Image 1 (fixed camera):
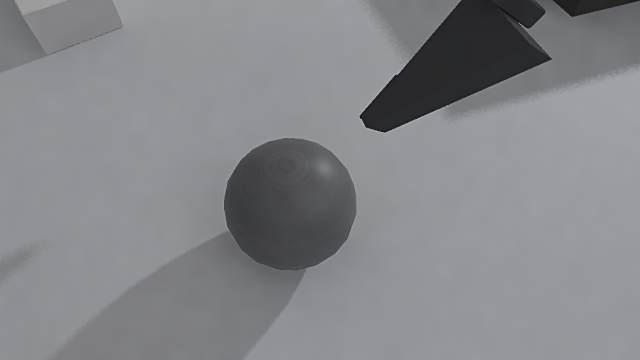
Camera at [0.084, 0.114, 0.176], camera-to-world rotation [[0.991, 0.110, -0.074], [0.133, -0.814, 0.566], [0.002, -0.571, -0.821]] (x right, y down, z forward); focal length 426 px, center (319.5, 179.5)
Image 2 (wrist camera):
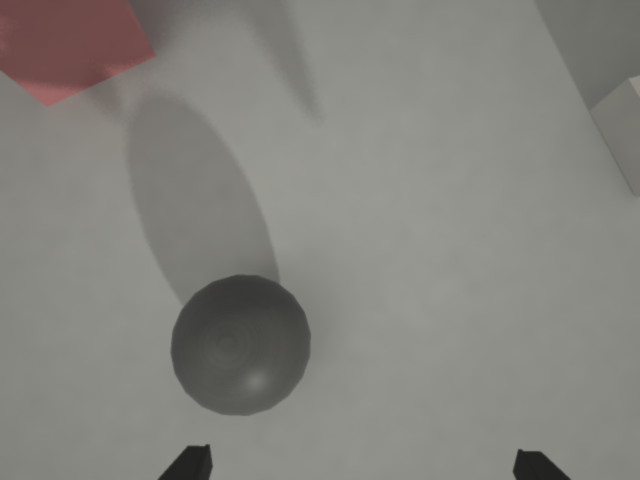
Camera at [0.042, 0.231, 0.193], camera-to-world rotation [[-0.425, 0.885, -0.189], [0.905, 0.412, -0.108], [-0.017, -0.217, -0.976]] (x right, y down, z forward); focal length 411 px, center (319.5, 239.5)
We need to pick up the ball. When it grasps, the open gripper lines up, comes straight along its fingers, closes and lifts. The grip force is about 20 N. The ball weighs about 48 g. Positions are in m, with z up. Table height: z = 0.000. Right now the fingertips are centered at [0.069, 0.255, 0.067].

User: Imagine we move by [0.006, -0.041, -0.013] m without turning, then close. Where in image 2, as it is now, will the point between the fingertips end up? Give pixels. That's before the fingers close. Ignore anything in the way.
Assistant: [232, 404]

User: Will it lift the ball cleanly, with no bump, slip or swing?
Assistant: No

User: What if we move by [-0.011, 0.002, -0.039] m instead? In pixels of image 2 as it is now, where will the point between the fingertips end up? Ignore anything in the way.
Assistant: [369, 400]

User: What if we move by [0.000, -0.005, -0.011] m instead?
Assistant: [343, 438]
